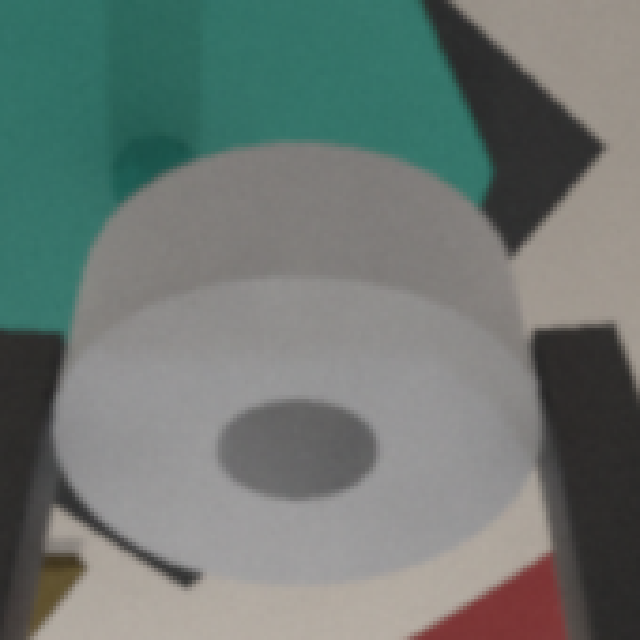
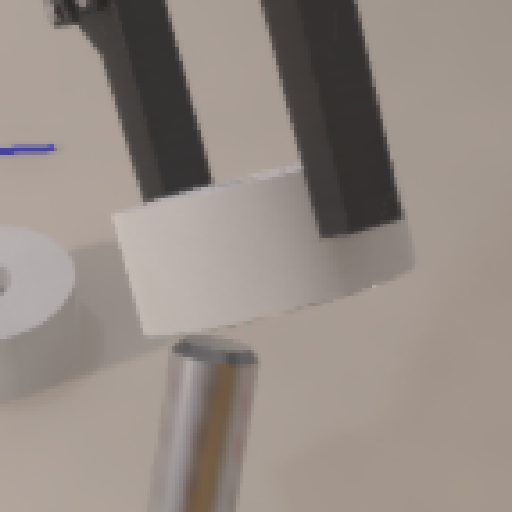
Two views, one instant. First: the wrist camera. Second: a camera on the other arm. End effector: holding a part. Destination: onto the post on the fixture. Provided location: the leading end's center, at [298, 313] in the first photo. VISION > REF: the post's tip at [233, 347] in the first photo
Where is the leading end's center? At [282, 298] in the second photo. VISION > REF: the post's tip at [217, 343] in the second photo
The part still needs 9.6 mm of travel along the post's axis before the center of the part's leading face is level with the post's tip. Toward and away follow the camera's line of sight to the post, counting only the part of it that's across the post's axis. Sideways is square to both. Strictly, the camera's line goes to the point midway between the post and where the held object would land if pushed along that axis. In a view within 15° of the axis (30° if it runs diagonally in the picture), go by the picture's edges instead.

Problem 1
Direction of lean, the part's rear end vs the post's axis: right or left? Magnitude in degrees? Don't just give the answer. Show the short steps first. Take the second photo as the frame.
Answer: Leading end at [282, 298]
20 mm back along its center line: [253, 184]
If it were straight, that would be at [300, 183]
The difference has a component of 46.2 px left
At about 5.87 px/mm, that's 46.2 / 5.87 = 7.9 mm
Its rear end leans asin(7.9 / 20) = 23° that way, so its leading end points right
=> Left, 23 degrees
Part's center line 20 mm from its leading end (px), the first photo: [297, 443]
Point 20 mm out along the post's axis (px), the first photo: [269, 423]
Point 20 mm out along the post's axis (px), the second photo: [234, 229]
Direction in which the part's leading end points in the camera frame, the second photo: [0.24, 0.96, 0.11]
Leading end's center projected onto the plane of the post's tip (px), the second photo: [273, 352]
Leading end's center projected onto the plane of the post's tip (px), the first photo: [279, 281]

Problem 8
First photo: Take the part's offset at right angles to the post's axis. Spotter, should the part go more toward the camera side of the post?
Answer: No

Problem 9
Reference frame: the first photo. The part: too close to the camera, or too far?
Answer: Too close
